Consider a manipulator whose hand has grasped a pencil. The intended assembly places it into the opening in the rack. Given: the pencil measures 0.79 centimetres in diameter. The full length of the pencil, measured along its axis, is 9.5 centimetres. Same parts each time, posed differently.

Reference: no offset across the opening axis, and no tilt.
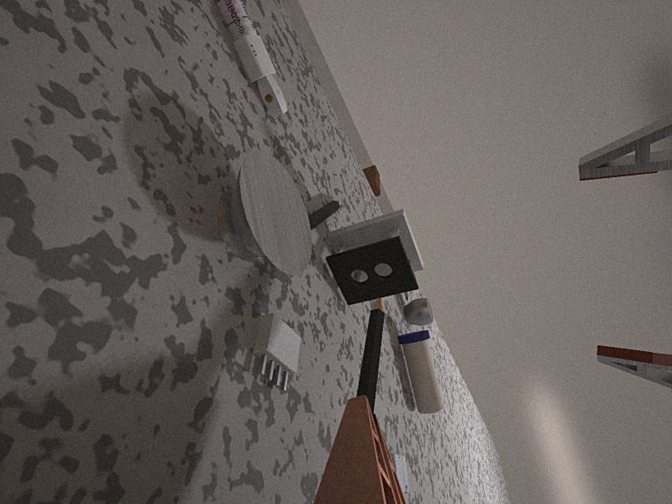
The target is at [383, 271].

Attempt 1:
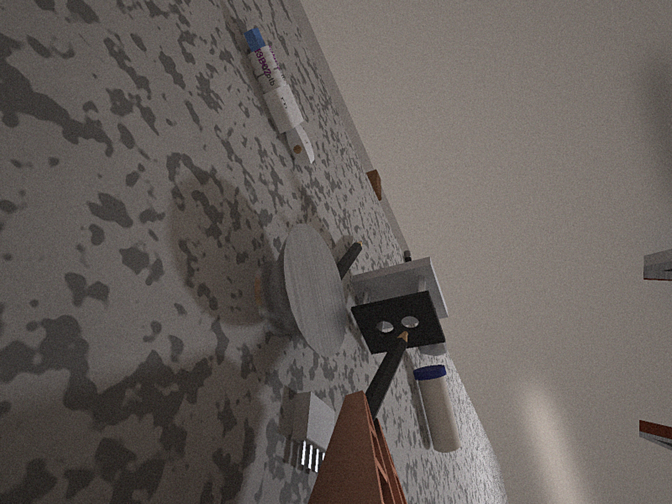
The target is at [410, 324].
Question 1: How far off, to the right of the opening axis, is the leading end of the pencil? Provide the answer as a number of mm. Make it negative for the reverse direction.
-1.5
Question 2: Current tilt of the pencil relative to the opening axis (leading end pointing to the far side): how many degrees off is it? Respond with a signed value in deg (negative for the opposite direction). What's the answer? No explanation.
14
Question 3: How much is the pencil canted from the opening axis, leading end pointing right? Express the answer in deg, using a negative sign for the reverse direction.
11
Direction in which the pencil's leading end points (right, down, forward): [0.38, -0.24, 0.89]

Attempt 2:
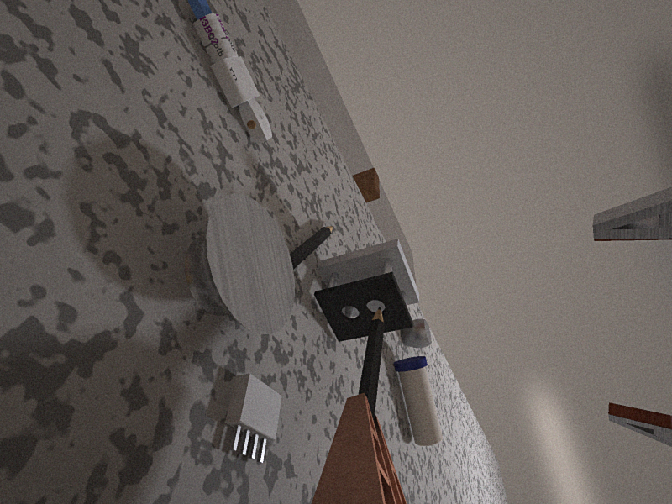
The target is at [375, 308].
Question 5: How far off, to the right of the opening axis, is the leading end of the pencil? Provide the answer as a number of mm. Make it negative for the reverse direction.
2.1
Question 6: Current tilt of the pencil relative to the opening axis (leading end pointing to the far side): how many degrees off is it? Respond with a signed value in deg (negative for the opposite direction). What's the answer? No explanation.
6
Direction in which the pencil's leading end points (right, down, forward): [0.18, -0.40, 0.90]

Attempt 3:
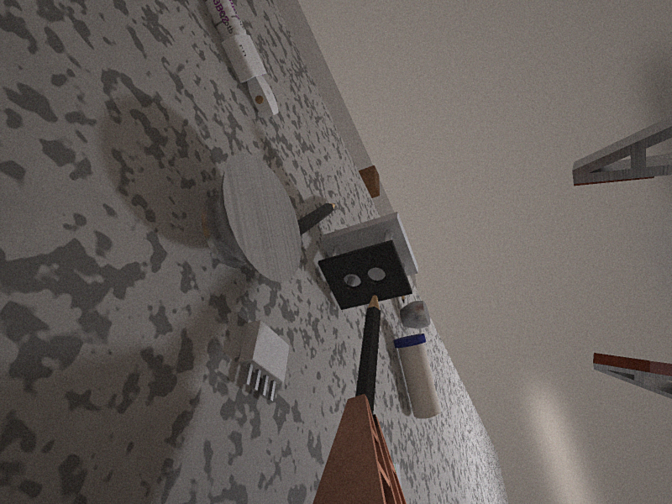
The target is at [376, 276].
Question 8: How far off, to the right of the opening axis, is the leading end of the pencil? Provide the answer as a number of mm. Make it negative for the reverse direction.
0.9
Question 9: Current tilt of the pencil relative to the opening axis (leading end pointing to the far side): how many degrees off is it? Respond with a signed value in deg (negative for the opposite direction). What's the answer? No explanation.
-1
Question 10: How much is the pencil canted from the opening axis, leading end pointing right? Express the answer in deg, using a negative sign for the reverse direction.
-2
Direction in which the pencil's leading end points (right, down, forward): [0.15, -0.50, 0.85]

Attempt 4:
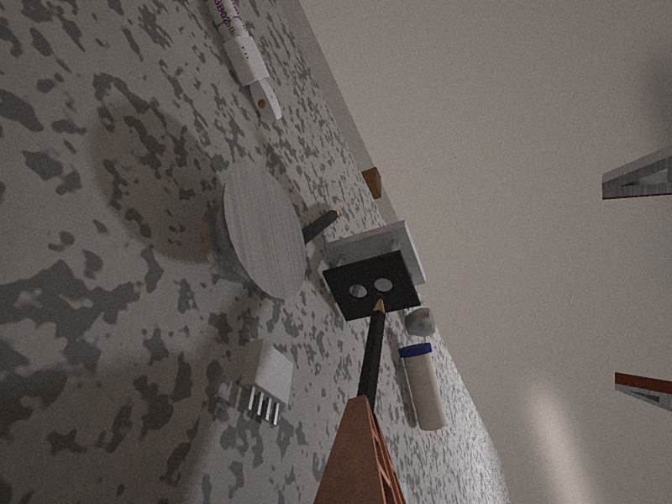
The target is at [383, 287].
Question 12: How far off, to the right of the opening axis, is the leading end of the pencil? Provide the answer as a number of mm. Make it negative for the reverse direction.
-0.4
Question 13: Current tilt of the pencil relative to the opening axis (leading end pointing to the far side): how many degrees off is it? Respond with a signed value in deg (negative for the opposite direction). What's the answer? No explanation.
0
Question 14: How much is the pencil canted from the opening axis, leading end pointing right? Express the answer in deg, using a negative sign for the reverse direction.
0
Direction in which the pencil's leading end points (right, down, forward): [0.19, -0.48, 0.86]

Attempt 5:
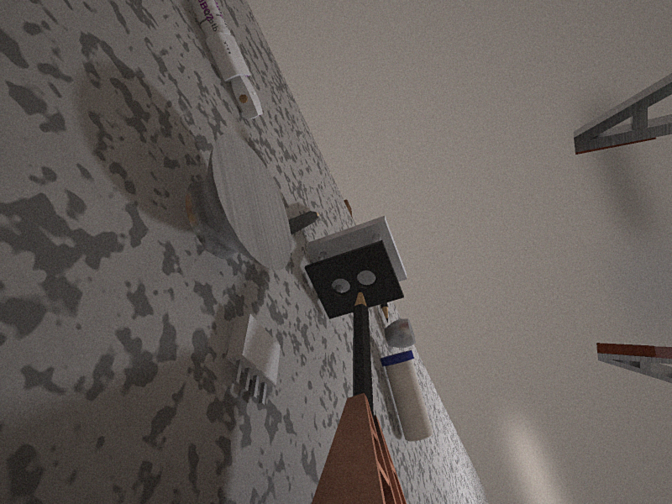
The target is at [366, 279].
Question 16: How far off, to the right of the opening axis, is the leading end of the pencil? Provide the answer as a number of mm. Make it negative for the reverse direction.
-2.8
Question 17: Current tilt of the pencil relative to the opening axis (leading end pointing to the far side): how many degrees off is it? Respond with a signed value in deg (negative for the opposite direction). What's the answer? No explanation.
-7
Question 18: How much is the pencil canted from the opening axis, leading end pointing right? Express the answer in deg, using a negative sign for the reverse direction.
-4
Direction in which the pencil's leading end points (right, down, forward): [0.04, -0.52, 0.86]

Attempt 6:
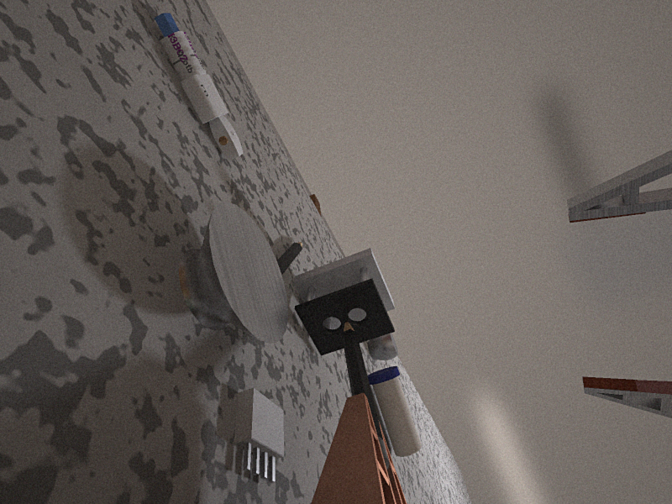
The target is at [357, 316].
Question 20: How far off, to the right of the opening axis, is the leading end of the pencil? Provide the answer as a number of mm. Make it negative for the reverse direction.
-6.2
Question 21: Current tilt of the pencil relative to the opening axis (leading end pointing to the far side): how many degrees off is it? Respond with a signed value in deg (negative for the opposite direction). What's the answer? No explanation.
8
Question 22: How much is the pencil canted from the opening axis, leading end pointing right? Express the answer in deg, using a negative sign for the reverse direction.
-5
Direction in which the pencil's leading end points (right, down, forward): [-0.07, -0.29, 0.95]

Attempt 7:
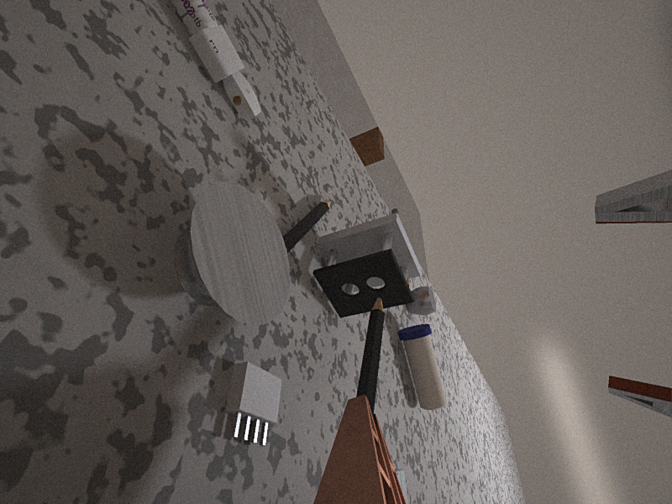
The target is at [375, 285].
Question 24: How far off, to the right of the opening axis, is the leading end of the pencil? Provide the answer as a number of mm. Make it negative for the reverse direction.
3.1
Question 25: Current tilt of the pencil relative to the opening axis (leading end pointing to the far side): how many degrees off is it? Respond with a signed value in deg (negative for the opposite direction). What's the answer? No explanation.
6
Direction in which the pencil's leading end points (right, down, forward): [0.18, -0.49, 0.85]
